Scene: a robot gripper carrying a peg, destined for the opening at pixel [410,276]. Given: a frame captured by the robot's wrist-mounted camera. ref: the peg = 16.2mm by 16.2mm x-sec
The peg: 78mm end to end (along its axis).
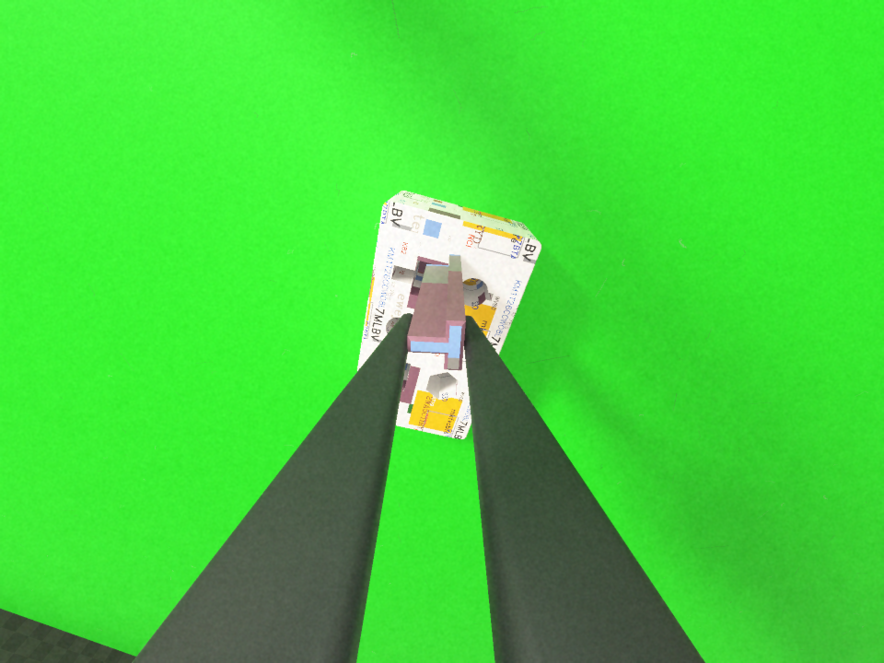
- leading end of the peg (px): (443, 269)
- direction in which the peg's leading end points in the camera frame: [0.03, -0.45, 0.89]
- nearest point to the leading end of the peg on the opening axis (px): (410, 277)
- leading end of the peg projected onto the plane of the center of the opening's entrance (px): (443, 269)

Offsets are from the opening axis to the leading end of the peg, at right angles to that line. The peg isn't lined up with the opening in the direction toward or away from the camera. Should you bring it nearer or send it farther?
Farther

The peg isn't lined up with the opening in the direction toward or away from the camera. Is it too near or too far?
Too near

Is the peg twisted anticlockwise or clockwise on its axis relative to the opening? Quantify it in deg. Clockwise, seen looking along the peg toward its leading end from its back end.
12° anticlockwise

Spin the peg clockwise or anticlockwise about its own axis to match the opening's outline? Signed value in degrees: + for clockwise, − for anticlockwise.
12

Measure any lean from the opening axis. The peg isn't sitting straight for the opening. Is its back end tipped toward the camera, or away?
Toward

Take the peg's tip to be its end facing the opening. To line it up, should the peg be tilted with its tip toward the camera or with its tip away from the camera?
Tilt it 2° with its tip toward the camera.

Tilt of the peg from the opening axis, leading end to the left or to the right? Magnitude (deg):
0°

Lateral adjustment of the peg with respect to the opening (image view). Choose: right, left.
Left

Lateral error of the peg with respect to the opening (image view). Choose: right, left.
Right
